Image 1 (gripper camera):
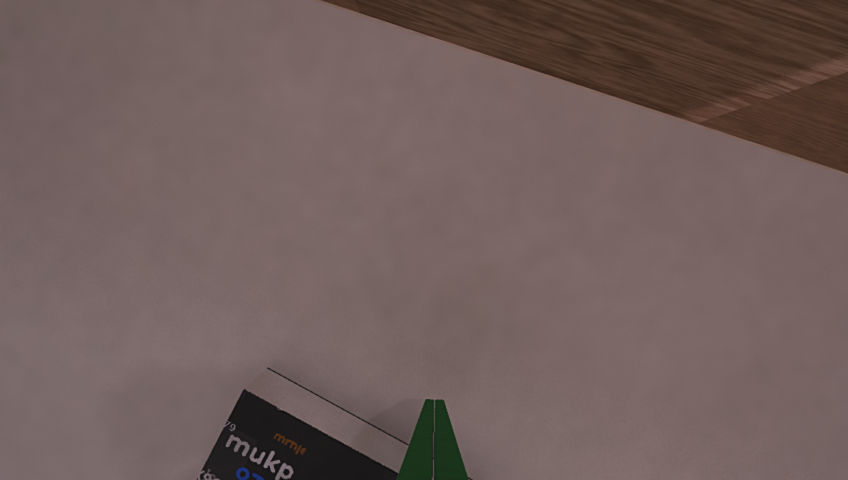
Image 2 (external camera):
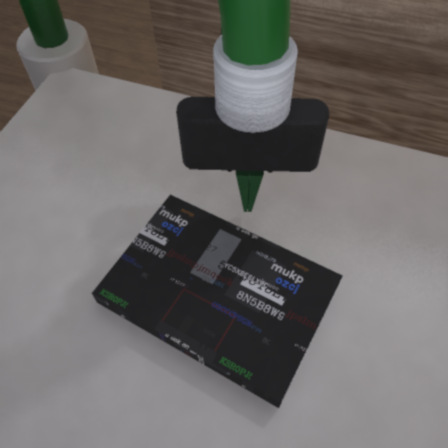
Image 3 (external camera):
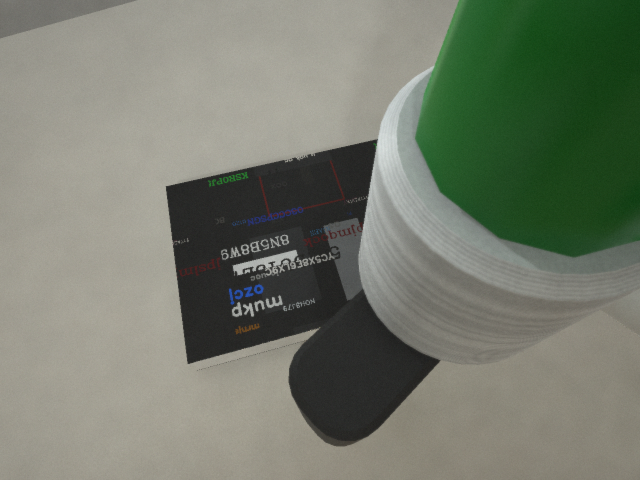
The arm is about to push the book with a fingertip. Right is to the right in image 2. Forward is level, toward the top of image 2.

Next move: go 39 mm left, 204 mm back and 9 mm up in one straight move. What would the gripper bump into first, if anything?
The book
